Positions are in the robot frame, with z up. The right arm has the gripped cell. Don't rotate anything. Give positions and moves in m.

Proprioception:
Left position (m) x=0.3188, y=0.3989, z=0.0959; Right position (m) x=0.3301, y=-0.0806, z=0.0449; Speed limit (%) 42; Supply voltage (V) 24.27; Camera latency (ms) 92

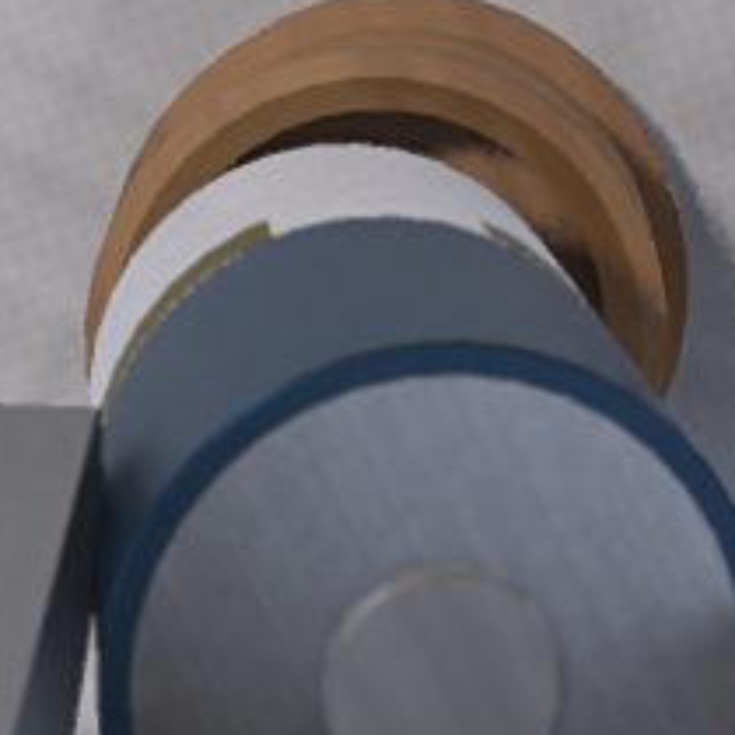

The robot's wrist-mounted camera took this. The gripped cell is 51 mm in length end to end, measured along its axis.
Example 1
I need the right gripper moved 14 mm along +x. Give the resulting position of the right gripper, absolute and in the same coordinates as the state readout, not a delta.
x=0.3441, y=-0.0806, z=0.0449
